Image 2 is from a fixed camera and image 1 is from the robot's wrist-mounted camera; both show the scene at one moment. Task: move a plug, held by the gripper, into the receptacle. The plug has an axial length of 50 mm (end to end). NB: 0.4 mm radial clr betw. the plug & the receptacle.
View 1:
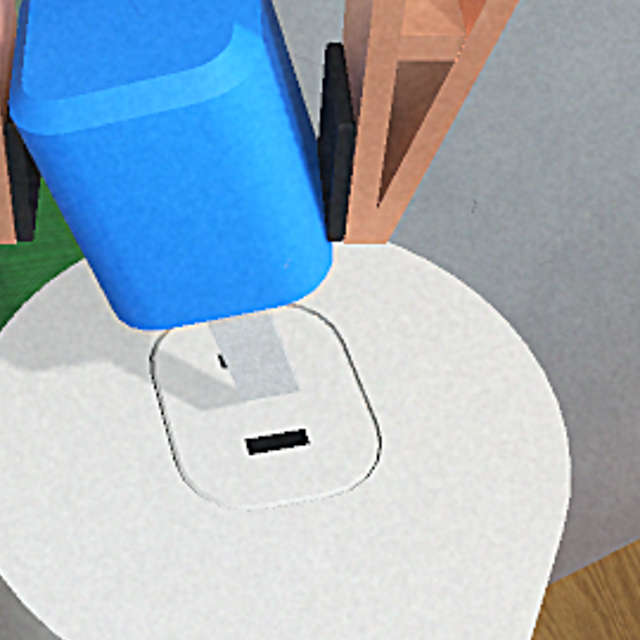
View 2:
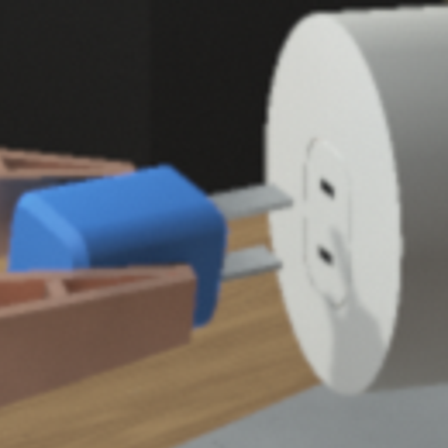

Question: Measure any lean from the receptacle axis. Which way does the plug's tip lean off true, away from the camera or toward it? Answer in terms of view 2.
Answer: Away
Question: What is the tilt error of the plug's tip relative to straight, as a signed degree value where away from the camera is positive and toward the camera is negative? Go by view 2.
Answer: +16°
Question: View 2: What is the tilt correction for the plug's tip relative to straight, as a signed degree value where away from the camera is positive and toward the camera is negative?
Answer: -16°
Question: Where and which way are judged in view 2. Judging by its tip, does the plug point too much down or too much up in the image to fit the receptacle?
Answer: up
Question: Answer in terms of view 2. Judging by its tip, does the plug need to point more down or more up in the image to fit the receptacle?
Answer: down
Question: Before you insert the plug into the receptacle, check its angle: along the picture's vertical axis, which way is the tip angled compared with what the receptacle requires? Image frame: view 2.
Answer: Up
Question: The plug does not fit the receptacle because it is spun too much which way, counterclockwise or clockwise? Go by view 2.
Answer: clockwise
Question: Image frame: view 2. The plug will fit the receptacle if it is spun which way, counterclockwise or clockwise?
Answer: counterclockwise
